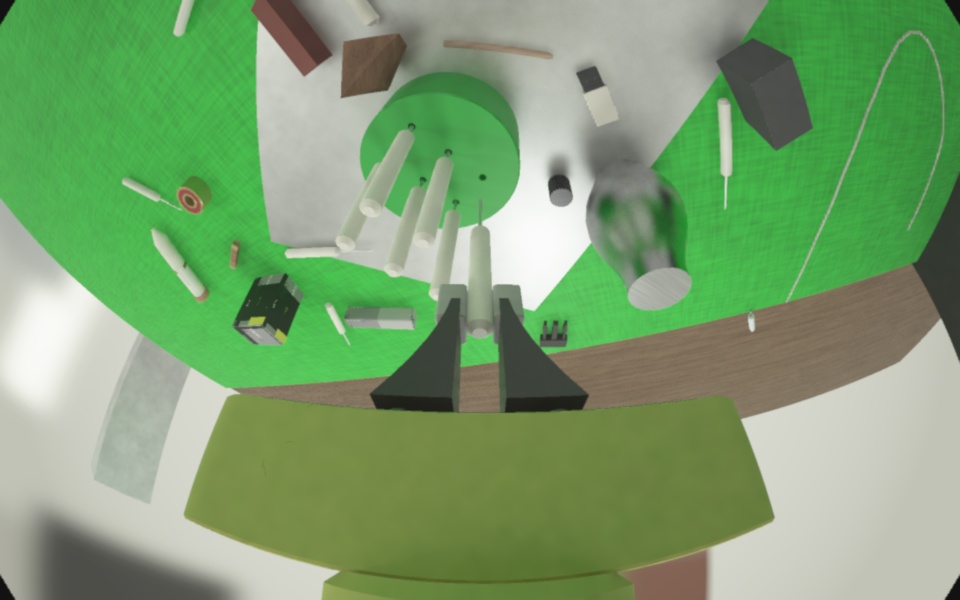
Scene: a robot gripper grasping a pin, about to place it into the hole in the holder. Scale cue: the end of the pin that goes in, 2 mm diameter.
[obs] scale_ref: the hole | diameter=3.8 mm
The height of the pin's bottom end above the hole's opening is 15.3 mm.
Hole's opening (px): [482, 177]
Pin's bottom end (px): [480, 198]
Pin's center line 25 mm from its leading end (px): [480, 221]
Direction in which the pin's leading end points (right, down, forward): [0.00, -0.67, 0.74]
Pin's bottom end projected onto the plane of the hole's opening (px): [482, 181]

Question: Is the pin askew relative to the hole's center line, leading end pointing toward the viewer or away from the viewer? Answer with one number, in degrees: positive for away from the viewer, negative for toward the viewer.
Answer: 12

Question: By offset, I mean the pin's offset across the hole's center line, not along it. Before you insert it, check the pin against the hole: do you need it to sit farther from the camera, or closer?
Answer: Closer

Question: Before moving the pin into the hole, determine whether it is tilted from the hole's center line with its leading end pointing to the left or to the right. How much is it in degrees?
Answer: 3 degrees left
